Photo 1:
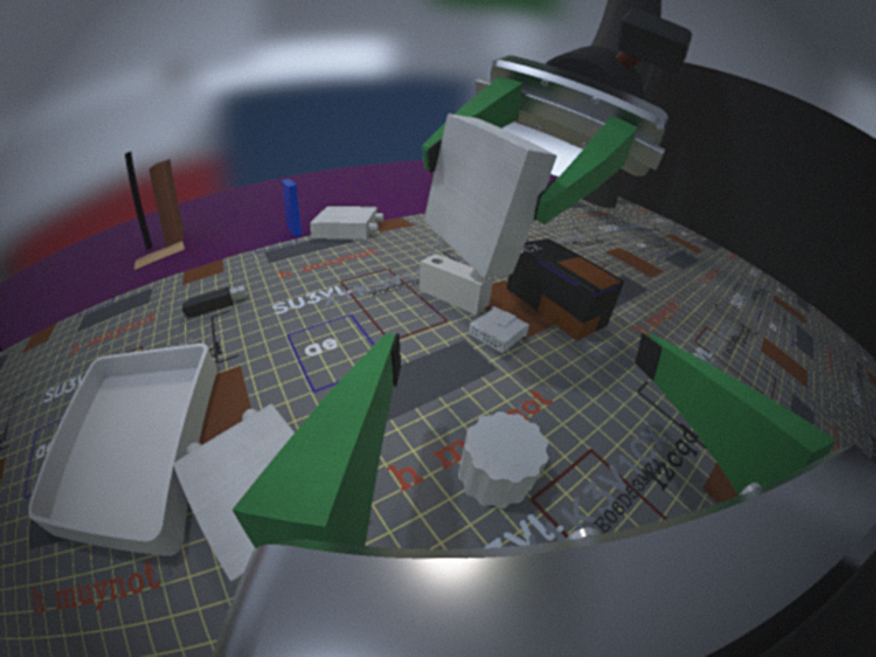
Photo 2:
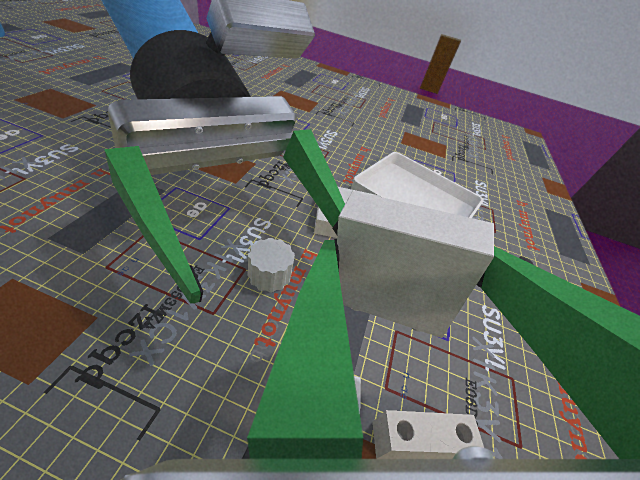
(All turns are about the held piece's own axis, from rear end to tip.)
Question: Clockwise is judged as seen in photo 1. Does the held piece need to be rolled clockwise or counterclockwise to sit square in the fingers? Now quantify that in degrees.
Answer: 21.4° counterclockwise
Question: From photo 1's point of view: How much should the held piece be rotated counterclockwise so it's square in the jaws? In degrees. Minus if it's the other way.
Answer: 21.4
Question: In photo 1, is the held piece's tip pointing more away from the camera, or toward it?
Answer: away
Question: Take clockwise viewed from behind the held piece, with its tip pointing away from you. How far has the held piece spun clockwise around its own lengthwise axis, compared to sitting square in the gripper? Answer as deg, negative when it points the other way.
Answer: 21.4
